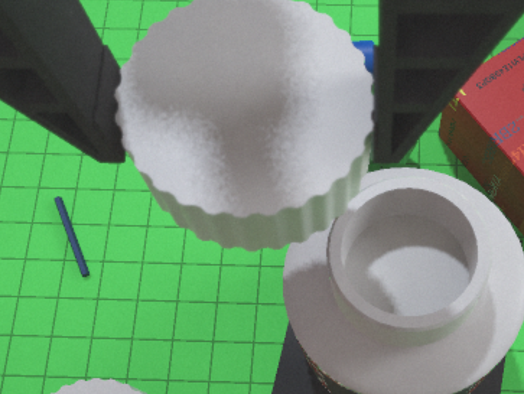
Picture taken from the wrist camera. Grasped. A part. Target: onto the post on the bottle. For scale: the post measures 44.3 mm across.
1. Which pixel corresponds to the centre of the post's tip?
(409, 250)
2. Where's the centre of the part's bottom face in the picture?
(256, 145)
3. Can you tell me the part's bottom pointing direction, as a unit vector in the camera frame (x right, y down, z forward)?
[-0.07, 0.26, 0.96]
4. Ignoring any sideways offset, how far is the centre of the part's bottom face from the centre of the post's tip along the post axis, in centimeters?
3.41 cm
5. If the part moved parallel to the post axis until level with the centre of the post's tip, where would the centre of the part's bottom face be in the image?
(278, 210)
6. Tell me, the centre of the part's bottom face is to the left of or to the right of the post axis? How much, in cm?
3.35 cm left
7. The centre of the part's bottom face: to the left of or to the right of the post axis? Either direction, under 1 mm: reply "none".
Left
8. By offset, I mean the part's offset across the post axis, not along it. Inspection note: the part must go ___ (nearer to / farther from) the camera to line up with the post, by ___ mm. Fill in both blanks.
Nearer to, 15.8 mm
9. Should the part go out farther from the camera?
No
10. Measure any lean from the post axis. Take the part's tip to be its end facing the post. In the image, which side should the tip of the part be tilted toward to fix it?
Right
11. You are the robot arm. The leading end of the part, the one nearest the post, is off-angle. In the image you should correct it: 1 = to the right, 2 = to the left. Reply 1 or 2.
1
